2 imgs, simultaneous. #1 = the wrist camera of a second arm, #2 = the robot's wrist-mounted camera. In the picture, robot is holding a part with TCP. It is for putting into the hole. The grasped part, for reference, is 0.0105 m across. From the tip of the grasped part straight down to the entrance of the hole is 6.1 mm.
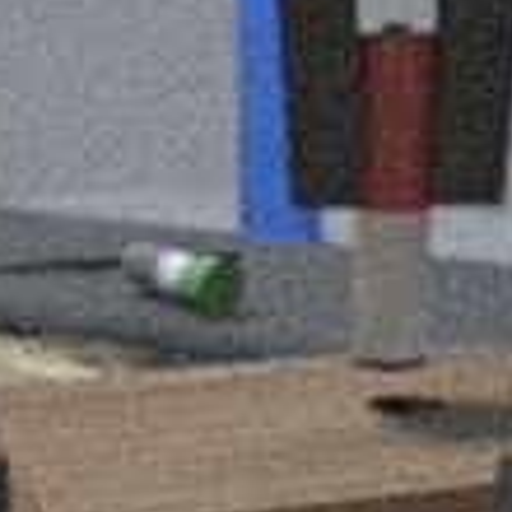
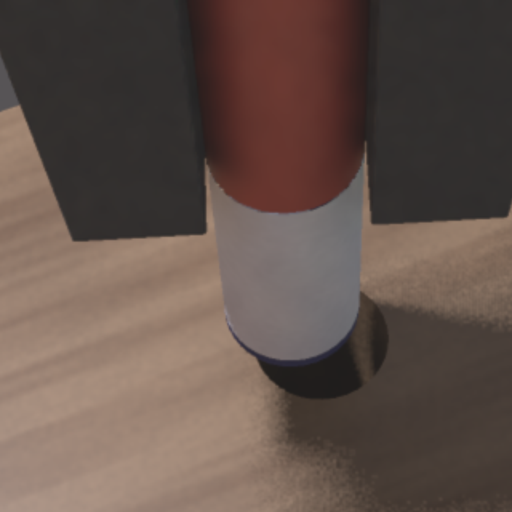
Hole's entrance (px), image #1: (404, 404)
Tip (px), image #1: (389, 363)
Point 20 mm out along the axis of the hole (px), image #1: (407, 262)
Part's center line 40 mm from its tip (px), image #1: (396, 64)
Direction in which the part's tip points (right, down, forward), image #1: [0.01, 0.95, 0.32]
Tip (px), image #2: (291, 308)
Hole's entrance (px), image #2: (320, 338)
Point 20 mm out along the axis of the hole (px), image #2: (319, 198)
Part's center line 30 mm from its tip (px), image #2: (281, 61)
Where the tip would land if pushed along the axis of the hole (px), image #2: (293, 346)
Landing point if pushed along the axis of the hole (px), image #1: (389, 405)
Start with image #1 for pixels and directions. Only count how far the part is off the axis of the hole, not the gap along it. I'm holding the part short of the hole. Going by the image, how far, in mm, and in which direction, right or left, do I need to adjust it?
2.2 mm, right
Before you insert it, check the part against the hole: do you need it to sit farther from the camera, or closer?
Farther
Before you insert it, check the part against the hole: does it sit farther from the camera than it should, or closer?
Closer
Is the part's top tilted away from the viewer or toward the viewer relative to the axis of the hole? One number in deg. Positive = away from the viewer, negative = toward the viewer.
-1
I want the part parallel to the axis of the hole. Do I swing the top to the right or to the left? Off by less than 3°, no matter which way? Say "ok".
ok
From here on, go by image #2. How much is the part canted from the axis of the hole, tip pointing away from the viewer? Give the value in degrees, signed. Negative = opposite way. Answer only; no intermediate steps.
1
